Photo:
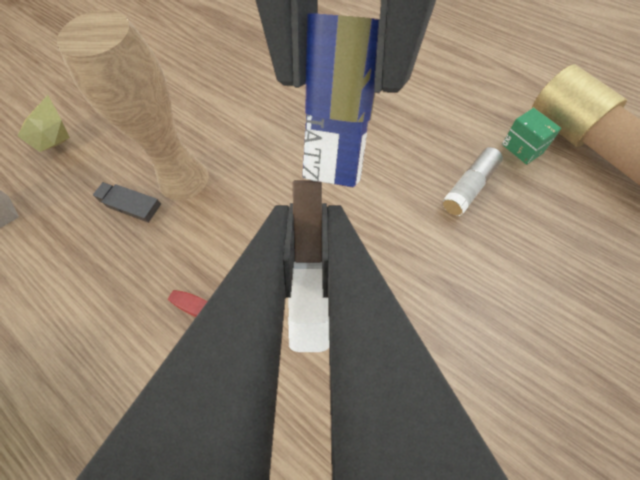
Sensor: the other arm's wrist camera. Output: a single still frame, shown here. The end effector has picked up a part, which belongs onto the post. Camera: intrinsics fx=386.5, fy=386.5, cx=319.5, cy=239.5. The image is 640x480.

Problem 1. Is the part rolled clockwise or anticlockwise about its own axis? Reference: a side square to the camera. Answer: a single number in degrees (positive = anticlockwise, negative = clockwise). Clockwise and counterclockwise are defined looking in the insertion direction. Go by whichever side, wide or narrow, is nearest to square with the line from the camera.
-15
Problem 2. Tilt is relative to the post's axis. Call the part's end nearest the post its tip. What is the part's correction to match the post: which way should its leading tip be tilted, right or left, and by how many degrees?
Right, 5 degrees
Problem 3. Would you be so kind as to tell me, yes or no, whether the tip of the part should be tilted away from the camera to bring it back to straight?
No
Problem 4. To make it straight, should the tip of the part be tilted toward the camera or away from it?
The tip should be tilted 5° toward the camera.
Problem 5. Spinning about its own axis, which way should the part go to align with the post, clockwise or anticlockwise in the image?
It should go anticlockwise.
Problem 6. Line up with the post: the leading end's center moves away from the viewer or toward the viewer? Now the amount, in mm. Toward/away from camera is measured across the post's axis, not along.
away, 3 mm
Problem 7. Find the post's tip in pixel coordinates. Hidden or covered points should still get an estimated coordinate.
(307, 180)
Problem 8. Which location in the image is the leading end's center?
(331, 179)
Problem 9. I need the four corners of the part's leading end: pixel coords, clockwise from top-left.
(301, 178), (311, 170), (361, 179), (354, 188)
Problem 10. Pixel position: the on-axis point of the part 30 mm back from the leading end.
(343, 57)
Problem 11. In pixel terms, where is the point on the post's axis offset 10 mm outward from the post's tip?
(306, 143)
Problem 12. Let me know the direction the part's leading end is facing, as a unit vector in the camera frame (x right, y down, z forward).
[-0.08, 0.88, 0.46]
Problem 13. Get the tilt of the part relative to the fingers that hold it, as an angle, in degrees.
6 degrees
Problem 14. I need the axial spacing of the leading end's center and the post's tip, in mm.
1 mm
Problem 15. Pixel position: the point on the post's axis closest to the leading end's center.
(307, 176)
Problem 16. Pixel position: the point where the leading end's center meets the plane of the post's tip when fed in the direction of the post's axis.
(331, 183)
